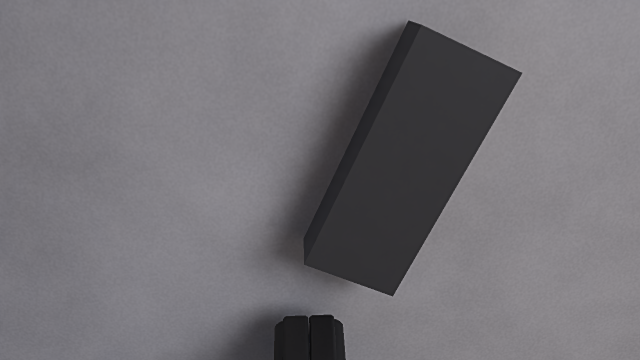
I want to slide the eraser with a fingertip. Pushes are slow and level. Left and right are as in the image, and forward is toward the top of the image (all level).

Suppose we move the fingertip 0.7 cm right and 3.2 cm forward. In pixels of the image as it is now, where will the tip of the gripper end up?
(337, 222)

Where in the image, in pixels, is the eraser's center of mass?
(400, 165)

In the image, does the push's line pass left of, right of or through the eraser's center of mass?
Left of it

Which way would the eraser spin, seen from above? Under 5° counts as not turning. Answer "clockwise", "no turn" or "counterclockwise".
clockwise

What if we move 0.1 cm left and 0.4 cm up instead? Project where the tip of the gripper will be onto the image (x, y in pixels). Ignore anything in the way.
(304, 344)

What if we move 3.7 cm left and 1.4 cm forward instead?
(157, 289)

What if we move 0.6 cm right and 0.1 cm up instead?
(333, 335)
